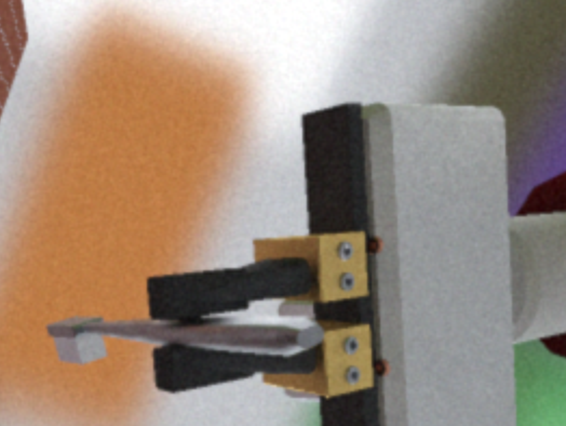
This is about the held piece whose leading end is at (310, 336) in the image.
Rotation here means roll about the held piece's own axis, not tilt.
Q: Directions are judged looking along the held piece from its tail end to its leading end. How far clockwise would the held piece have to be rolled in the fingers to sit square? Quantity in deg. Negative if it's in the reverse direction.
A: -9

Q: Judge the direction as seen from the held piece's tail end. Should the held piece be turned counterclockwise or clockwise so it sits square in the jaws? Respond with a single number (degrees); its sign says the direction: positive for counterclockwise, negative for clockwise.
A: 9

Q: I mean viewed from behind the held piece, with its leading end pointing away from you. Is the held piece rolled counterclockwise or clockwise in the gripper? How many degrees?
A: clockwise, 9 degrees
